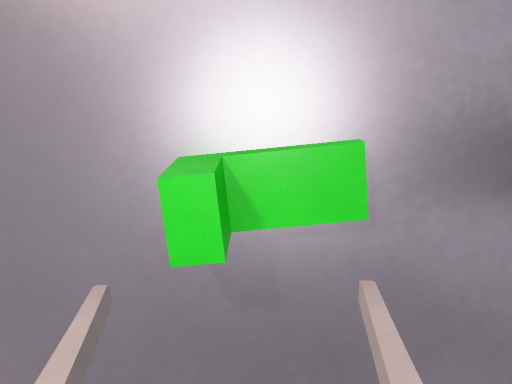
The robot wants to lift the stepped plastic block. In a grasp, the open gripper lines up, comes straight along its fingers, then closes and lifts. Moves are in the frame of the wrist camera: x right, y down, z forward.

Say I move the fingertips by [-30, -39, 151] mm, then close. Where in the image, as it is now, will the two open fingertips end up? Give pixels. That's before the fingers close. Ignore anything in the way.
[136, 178] and [257, 175]

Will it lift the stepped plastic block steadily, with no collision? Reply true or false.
true

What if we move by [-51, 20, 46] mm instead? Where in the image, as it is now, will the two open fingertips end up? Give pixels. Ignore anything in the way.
[16, 317] and [204, 314]

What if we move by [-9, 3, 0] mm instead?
[81, 303] and [329, 299]
